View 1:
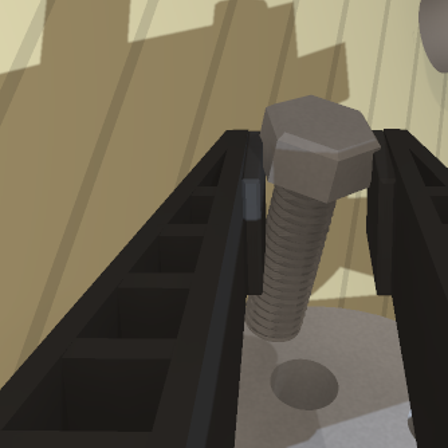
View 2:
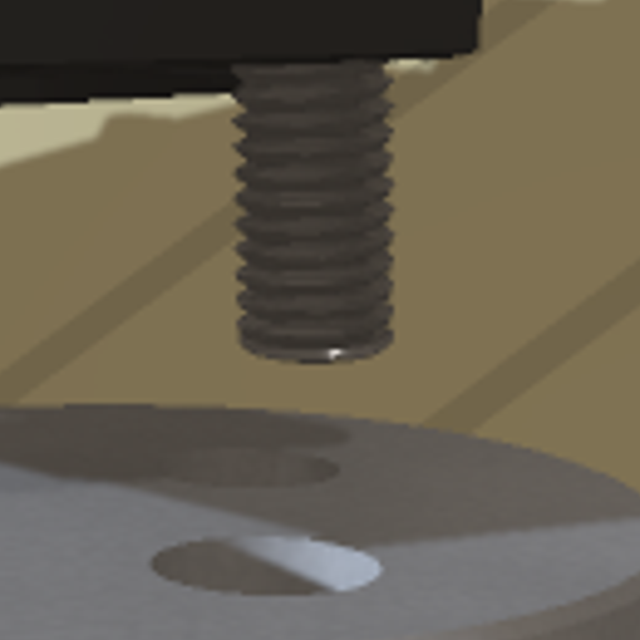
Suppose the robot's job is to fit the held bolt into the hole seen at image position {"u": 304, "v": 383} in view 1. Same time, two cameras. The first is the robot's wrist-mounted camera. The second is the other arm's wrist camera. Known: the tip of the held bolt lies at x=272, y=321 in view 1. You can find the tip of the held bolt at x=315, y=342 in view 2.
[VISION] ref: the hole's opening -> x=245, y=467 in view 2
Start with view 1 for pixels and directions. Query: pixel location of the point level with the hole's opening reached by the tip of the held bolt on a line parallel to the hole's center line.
x=269, y=351

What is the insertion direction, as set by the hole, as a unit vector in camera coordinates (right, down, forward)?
[-0.08, 0.93, 0.35]

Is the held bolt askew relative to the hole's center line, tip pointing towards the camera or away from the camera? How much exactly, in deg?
3 degrees away

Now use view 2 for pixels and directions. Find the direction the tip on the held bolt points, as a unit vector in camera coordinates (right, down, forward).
[0.03, 0.98, 0.19]

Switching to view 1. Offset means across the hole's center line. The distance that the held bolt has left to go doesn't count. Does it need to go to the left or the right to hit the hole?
right

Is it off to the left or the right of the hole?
left

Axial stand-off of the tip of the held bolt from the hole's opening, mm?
6.3 mm

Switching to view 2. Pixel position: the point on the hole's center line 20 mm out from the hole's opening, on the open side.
x=248, y=127

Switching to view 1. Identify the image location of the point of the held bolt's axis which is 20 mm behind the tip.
x=297, y=225

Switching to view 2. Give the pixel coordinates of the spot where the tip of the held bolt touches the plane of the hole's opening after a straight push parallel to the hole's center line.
x=314, y=443

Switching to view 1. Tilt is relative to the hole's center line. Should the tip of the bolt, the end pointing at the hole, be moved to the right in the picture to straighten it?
Yes

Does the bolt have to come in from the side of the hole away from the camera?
Yes

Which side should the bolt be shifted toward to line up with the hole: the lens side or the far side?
the lens side

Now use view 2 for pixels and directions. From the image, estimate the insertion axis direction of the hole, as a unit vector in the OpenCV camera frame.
[-0.01, 1.00, 0.06]

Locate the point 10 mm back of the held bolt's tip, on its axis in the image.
x=313, y=184

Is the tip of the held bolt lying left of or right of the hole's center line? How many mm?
4.1 mm right

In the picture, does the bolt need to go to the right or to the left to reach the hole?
It needs to go to the left.
